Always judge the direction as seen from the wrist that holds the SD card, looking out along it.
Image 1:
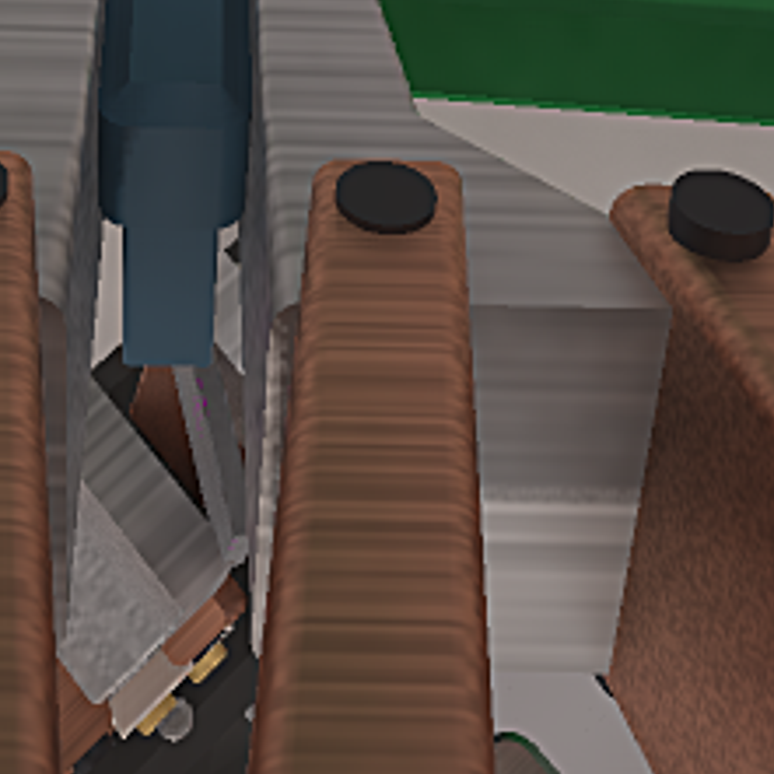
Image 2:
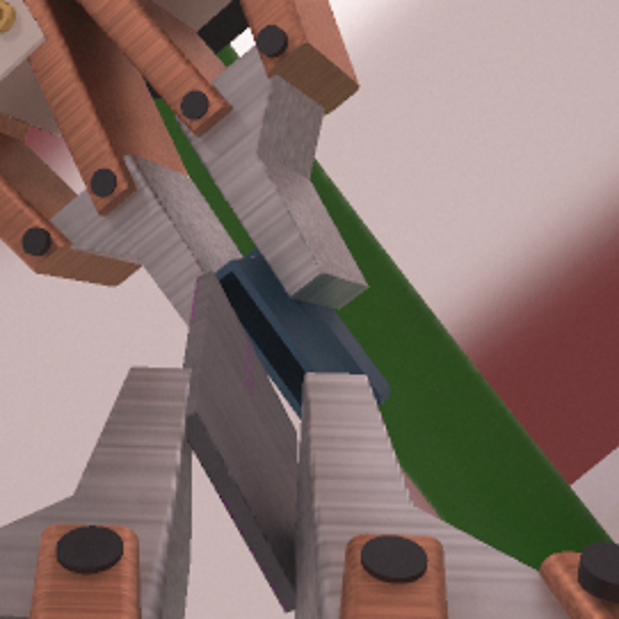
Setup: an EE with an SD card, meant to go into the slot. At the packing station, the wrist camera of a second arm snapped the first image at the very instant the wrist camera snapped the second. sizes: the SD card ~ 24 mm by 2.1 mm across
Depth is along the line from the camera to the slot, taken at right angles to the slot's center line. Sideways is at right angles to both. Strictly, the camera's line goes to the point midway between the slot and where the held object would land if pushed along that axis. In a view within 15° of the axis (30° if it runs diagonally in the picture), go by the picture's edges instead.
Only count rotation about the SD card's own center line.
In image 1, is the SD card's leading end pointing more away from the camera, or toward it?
toward
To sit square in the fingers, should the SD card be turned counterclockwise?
no
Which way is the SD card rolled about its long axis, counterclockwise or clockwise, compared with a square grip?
counterclockwise
